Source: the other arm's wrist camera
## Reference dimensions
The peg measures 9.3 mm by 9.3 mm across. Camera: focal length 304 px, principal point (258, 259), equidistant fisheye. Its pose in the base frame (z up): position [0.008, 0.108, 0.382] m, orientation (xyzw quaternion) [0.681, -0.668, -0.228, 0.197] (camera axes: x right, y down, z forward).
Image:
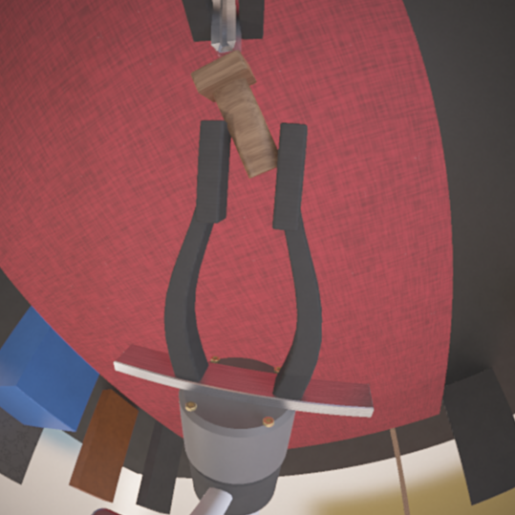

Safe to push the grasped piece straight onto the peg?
Not yet. Tilt the grasped piece's tail end 21 degrees to the left, pivoting on its leading end. Move the grasped piece 2.1 mm to the right and 0.5 mm further from the camera. Then push it straight on.
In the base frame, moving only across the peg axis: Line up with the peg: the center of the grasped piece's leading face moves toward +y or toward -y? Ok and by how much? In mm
2.0 mm -y
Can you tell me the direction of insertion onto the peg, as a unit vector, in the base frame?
[0.90, 0.06, -0.43]
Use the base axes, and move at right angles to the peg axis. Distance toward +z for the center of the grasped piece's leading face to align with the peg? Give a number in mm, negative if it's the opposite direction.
-0.8
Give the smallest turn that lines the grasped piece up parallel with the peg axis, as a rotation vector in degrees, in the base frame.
[-9, 4, -18]
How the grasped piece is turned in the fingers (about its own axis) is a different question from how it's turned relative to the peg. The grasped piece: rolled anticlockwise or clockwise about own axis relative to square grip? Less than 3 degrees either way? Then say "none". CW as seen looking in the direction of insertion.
none
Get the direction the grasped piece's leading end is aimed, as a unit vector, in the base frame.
[0.85, 0.40, -0.33]
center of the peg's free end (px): (226, 52)
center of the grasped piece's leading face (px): (221, 68)
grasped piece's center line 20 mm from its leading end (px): (241, 114)
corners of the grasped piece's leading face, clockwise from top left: (188, 73), (238, 48), (249, 65), (206, 86)
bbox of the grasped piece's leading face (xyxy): [188, 48, 249, 86]
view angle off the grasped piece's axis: 66 degrees
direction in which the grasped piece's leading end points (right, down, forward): [-0.38, -0.90, -0.20]
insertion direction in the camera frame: [-0.03, -0.99, -0.16]
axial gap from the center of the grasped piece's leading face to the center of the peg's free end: 7.6 mm
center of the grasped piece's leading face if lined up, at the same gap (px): (226, 69)
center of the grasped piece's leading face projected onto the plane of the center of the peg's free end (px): (220, 51)
